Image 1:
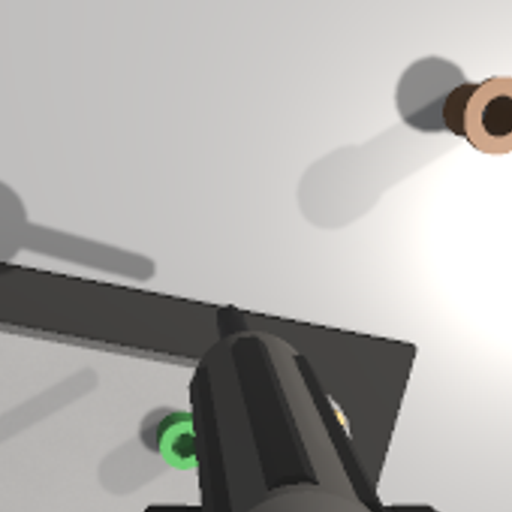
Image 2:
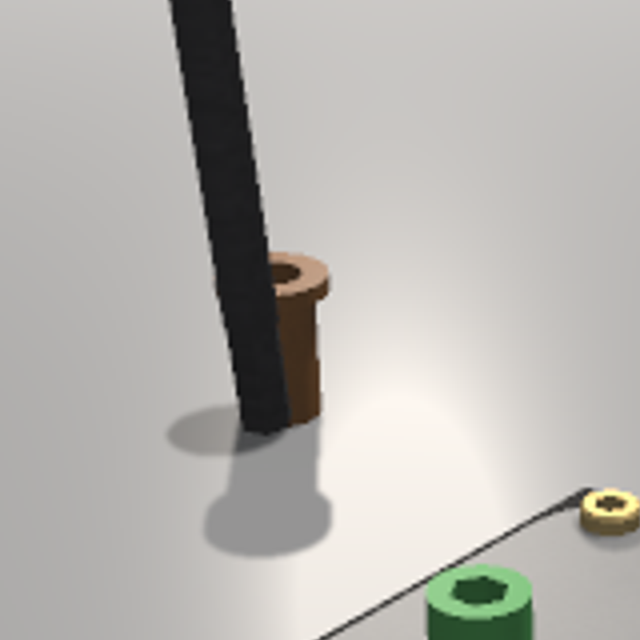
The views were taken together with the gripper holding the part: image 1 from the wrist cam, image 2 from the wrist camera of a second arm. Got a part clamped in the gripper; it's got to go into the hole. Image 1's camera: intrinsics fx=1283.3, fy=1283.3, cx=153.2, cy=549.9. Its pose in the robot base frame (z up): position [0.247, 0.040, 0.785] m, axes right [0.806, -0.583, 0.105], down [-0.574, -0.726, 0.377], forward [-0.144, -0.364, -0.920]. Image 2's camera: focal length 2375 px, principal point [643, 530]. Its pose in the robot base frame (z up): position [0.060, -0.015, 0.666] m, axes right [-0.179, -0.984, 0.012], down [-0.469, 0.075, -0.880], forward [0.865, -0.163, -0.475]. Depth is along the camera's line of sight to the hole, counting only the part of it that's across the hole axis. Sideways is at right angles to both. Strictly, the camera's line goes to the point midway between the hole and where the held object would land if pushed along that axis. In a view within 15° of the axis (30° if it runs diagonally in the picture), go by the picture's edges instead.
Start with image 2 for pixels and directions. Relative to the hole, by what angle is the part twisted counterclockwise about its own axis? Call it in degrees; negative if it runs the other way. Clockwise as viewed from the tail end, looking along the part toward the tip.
12
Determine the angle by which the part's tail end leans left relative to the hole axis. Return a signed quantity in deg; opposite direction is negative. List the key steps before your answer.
Tip at [267, 424]
30 mm back along its center line: [216, 102]
If it were straight, that would be at [244, 90]
The difference has a component of 27.2 px left
At about 12.57 px/mm, that's 27.2 / 12.57 = 2.2 mm
Its tail end leans asin(2.2 / 30) = 4° that way, so its tip points right
So: 4
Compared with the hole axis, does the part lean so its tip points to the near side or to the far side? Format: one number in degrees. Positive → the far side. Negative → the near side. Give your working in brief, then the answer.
If it were straight, the part would be seen about 64° from end-on
It's seen about 60° from end-on
Its tail end leans 64 - 60 = 4° to the near side, so its tip points to the far side
So: 4
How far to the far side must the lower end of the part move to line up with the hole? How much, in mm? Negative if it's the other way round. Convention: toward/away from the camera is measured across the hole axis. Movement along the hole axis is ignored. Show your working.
Image 2: tip at [267, 424], hole at [479, 590]
Image 1: tip at [229, 317], hole at [184, 445]
Let g be the gap along the axis, d the offset away from image 2's camera, and s the offset to the right in image 2
s ≈ -17.1 mm
In image 2 it looks 15.0 mm out along the axis: 0.87 g + 0.5 d + 0.02 s = 15.0
In image 1 it looks 15.0 mm across the axis (right is positive): 0.98 d + 0.18 s = 15.0
Solving: g = 7.0 mm, d = 18.4 mm
So: -18.4
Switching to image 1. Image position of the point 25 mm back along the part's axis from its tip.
[238, 350]
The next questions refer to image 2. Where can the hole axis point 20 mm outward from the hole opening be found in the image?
[473, 369]
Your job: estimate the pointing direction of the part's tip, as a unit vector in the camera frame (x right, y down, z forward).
[0.05, 0.83, 0.55]
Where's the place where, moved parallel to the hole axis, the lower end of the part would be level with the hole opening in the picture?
[272, 497]
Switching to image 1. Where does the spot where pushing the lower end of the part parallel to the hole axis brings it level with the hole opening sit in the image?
[222, 308]
